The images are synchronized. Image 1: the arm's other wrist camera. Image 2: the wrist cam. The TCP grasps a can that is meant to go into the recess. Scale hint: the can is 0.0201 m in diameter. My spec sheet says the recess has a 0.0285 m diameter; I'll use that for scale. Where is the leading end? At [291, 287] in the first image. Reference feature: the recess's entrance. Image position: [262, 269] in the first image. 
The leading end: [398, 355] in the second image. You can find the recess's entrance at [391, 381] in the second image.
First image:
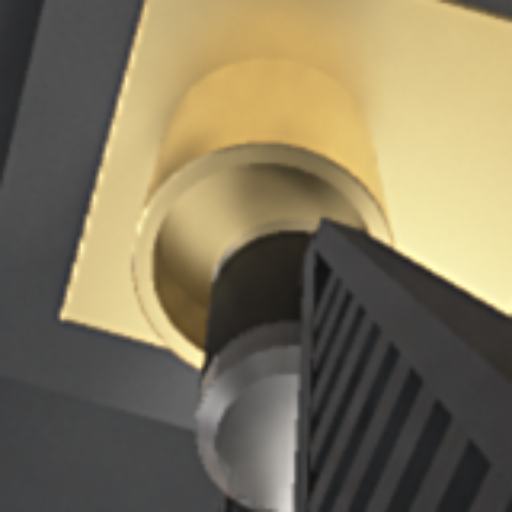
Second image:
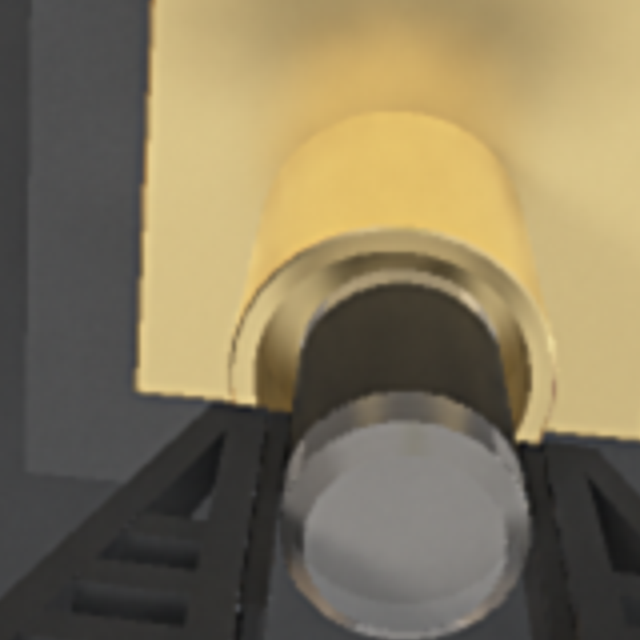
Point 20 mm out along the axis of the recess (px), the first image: [260, 339]
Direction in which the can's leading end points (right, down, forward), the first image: [0.08, -0.41, 0.91]
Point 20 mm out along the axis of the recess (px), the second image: [391, 472]
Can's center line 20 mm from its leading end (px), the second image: [401, 445]
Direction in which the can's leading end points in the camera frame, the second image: [0.08, -0.40, 0.91]
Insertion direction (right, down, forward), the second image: [0.08, -0.41, 0.91]
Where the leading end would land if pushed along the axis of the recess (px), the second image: [398, 347]
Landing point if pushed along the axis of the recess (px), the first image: [291, 280]
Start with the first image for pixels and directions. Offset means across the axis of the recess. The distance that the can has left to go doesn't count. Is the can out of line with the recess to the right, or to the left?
right
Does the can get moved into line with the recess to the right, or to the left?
left
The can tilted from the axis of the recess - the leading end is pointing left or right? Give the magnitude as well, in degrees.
0 degrees
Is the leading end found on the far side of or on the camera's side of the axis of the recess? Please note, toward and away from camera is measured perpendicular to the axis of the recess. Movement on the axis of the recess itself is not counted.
Far side
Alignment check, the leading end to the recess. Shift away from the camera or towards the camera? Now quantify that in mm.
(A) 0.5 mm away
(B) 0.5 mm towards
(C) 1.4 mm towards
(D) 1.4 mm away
C
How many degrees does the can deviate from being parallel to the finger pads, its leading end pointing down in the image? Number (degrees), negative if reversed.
0
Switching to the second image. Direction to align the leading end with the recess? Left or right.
Left
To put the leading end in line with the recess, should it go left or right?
Left
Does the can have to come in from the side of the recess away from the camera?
No
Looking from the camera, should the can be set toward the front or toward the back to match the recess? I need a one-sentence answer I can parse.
It should be set toward the back.
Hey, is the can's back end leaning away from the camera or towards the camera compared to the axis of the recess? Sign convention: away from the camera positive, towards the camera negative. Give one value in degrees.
0
